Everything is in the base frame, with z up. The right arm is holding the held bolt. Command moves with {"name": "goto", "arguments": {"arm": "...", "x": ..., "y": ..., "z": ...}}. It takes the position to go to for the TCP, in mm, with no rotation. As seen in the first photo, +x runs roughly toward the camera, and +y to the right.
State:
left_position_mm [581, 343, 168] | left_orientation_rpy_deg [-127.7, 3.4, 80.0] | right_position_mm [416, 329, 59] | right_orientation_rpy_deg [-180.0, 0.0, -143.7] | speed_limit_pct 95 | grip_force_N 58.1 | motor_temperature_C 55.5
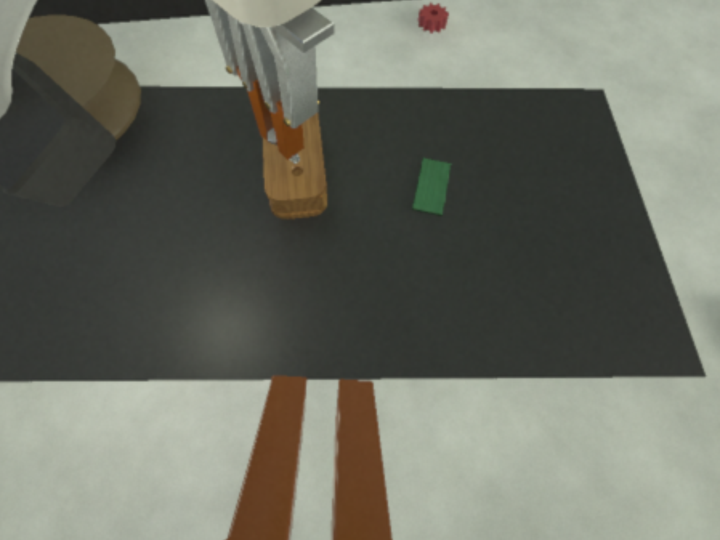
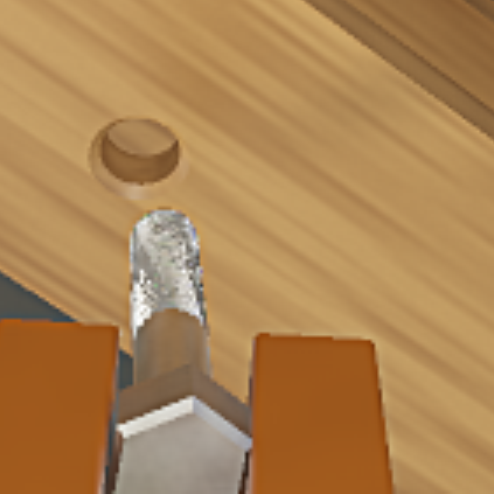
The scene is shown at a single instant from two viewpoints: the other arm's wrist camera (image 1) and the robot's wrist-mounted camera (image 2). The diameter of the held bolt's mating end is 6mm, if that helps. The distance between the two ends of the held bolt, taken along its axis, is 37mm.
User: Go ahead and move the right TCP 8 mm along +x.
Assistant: {"name": "goto", "arguments": {"arm": "right", "x": 424, "y": 329, "z": 59}}
